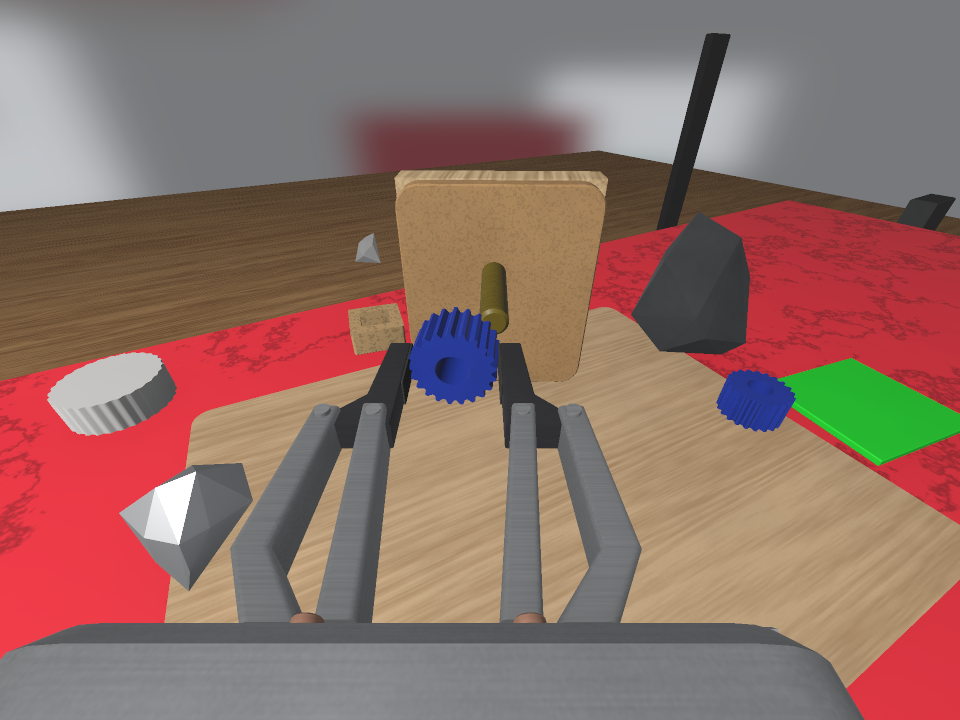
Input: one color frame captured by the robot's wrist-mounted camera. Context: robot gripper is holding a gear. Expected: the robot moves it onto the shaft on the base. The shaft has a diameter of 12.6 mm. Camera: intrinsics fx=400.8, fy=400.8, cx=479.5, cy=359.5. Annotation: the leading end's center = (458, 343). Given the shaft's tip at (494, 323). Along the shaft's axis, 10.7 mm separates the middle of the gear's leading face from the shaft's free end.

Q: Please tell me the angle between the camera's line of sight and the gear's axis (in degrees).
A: 35 degrees

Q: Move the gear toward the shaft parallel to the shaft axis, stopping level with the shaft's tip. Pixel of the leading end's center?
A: (460, 329)

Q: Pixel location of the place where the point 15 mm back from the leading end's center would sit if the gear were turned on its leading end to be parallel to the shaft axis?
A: (455, 365)

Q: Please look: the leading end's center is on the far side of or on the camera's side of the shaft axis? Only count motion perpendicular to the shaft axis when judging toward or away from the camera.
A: Far side

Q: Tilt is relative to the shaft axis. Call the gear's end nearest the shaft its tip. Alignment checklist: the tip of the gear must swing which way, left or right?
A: left

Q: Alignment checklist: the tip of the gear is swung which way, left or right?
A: right

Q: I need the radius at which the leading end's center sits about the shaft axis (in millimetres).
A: 14 mm
